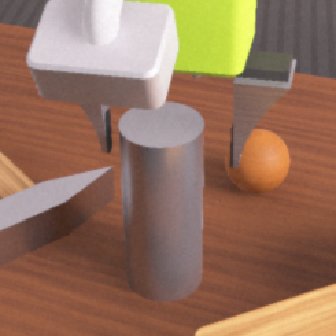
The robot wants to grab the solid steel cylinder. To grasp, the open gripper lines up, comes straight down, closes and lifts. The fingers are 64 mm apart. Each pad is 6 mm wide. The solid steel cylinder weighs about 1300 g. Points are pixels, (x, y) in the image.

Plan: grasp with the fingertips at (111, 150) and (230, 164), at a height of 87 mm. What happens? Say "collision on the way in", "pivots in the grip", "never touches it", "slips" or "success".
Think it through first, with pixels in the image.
Way in: clear.
The fingers overlap it by 18 mm from their tips.
Width at the pads: 45 mm
Once gripped, the pads press on it about 5° from head-on.
Weight: about 1300 g
Center of mass: (162, 204), 3 mm horizontally from the middle of where it's gripped
The pads can hold that.
Answer: success
